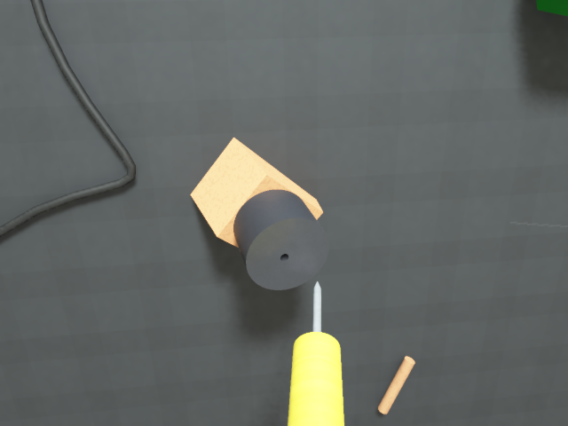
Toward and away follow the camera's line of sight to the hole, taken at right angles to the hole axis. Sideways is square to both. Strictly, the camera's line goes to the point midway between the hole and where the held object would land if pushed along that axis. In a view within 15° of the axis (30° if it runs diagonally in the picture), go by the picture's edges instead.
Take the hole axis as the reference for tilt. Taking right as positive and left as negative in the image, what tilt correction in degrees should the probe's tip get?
-20°
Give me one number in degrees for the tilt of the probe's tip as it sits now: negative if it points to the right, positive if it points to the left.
-20°
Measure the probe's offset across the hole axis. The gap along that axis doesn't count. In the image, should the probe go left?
Yes
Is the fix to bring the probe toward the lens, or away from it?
Toward the lens, 12.3 mm.
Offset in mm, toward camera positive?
-12.3 mm
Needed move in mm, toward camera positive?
12.3 mm
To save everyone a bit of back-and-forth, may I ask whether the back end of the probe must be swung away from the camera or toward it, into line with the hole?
Away
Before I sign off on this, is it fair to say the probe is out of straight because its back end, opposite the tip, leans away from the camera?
No
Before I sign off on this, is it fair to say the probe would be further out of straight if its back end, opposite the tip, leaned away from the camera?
No
